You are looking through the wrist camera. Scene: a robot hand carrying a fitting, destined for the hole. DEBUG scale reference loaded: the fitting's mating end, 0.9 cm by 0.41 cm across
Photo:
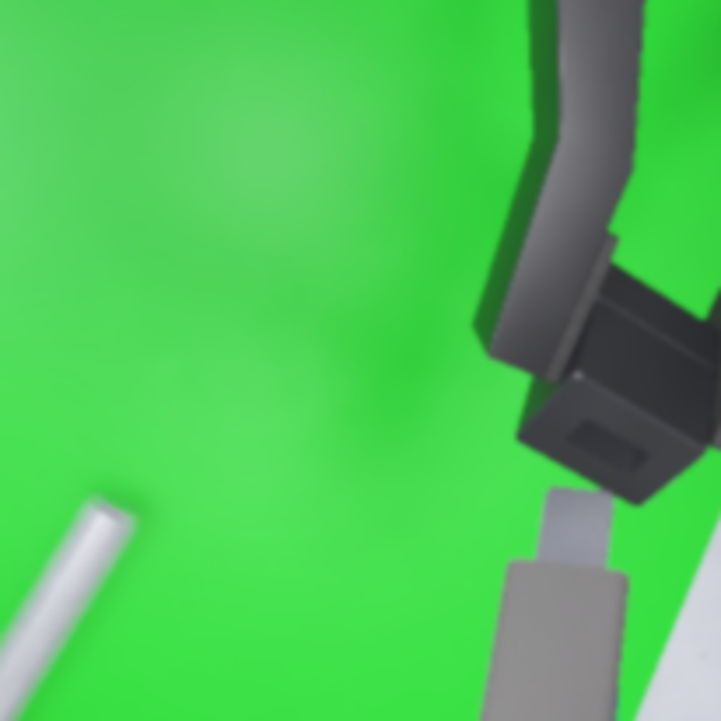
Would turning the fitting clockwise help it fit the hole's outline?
Yes.
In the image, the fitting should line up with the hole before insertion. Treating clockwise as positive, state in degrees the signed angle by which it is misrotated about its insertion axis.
-30°
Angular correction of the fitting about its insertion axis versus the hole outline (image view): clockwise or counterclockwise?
clockwise
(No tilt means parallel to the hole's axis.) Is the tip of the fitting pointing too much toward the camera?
Yes
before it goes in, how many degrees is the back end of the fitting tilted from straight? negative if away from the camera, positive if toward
-7°
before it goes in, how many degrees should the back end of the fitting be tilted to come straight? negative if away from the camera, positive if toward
+7°
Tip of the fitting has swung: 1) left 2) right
1
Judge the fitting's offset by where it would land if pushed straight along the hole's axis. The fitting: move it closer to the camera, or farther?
Closer
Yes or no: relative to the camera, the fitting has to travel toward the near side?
Yes
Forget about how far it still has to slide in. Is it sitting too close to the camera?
No
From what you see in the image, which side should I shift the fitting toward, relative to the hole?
The right
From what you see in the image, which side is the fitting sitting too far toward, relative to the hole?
The left
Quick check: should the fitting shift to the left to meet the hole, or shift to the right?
It should shift to the right.
